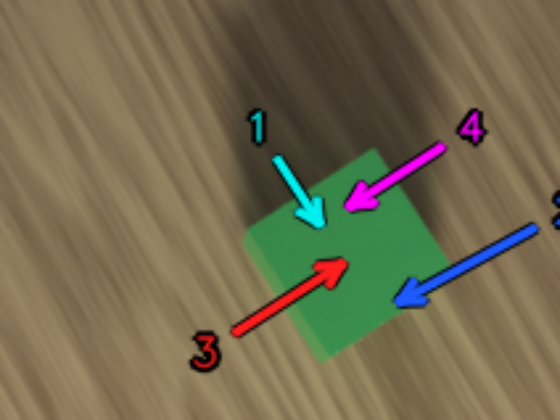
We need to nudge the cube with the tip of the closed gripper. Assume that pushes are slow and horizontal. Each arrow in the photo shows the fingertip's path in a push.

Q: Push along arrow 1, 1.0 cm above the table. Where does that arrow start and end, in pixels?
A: From [277, 159] to [319, 223]

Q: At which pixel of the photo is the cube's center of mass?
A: [346, 259]

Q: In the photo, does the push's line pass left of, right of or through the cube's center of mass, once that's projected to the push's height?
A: Through it

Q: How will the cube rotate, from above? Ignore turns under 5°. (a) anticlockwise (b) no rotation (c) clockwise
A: b
